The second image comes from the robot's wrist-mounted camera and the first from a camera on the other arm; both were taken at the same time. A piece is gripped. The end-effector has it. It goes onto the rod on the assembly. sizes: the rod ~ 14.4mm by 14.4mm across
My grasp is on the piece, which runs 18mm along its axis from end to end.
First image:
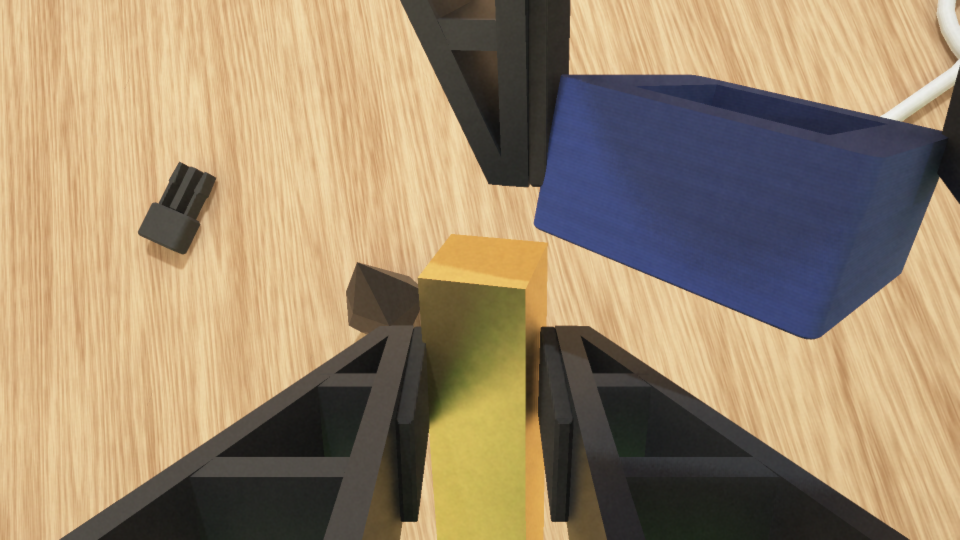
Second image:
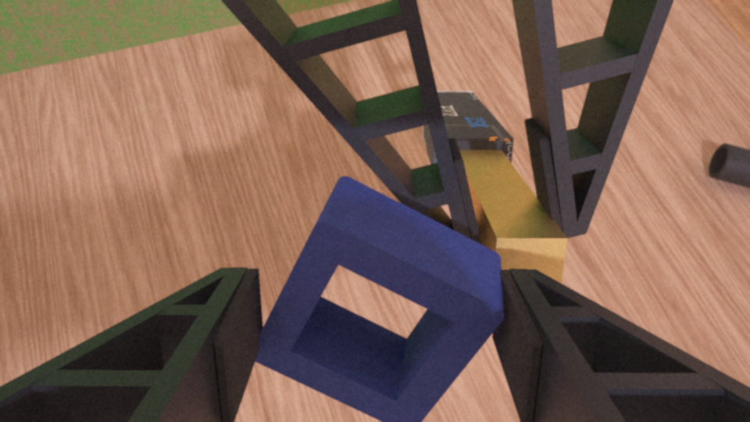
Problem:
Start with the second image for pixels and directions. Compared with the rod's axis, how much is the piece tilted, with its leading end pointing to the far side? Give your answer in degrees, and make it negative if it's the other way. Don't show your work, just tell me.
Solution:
-4

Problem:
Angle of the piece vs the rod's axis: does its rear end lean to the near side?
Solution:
No

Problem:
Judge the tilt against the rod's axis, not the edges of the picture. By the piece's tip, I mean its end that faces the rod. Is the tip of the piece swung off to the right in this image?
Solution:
Yes.

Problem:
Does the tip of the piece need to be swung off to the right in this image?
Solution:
No.

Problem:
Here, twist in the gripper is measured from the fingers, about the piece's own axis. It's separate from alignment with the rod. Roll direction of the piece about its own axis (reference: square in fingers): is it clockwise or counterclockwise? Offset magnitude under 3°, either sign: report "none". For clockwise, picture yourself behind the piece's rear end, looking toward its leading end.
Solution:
Clockwise

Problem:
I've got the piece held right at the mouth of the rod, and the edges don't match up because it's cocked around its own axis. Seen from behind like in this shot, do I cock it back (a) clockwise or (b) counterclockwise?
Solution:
b

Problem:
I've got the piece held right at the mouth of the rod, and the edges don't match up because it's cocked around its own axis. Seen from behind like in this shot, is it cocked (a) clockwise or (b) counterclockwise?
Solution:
a
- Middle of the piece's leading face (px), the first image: [721, 250]
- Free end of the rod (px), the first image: [485, 259]
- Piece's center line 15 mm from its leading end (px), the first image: [756, 129]
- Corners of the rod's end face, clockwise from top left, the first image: [451, 233], [547, 242], [525, 289], [417, 277]
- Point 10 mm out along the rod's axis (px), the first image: [483, 189]
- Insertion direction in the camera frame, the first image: [0.03, 0.89, 0.45]
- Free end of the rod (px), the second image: [528, 269]
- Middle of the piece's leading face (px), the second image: [383, 279]
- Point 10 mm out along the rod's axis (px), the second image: [541, 293]
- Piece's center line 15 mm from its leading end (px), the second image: [371, 327]
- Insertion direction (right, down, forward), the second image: [0.00, -0.37, 0.93]
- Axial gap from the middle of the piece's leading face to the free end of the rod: 4 mm
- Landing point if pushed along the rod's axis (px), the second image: [383, 269]
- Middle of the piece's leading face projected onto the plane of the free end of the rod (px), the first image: [717, 281]

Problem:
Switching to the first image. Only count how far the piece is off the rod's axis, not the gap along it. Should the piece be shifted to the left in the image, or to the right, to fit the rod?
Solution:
It should be shifted to the left.

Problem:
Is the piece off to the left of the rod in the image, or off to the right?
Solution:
It's off to the right.
